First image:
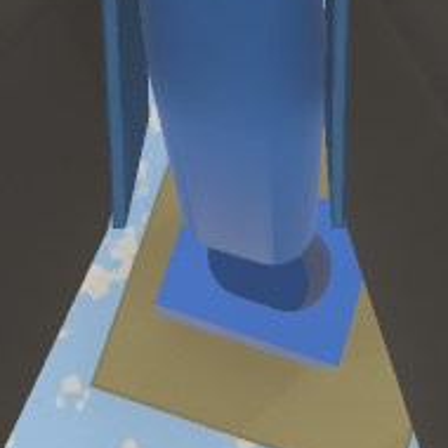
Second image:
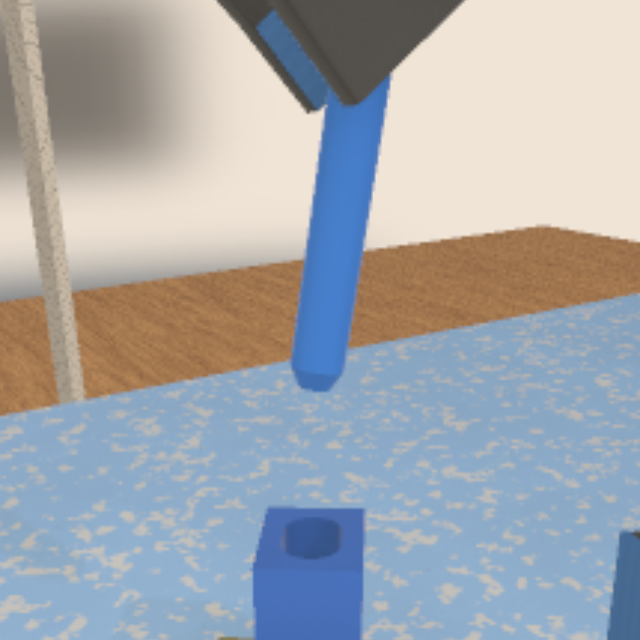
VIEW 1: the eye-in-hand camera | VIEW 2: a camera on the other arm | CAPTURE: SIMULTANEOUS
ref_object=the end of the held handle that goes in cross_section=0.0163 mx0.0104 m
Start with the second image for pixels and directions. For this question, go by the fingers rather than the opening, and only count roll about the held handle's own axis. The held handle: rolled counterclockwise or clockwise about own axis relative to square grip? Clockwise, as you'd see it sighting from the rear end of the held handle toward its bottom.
clockwise
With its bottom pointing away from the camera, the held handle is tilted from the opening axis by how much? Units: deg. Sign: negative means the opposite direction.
-7
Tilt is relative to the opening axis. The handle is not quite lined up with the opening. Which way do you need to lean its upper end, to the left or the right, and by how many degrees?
To the left, 9°
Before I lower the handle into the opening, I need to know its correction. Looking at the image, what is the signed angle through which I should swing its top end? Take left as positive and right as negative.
9°
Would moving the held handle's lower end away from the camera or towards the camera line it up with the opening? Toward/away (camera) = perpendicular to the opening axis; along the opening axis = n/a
towards
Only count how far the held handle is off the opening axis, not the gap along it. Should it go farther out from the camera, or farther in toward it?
Farther in toward the camera, 4.8 mm.
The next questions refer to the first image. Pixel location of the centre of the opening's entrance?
(269, 260)
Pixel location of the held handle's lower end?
(249, 223)
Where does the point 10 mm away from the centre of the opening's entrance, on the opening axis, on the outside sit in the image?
(274, 254)
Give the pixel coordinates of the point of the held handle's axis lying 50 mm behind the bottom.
(236, 58)
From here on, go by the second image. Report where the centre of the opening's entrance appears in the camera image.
(311, 537)
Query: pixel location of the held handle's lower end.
(314, 386)
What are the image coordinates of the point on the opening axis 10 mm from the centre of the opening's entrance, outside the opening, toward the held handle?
(311, 493)
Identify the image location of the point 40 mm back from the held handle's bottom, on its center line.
(347, 163)
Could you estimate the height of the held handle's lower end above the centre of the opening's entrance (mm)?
30.6 mm
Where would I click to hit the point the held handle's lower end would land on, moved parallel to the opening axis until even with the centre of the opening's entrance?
(315, 526)
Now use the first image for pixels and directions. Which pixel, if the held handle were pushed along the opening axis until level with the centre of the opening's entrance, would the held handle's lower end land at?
(238, 246)
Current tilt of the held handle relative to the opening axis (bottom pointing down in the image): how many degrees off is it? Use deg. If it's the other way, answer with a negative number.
+10
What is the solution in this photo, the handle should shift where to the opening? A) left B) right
B
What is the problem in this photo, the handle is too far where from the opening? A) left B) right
A
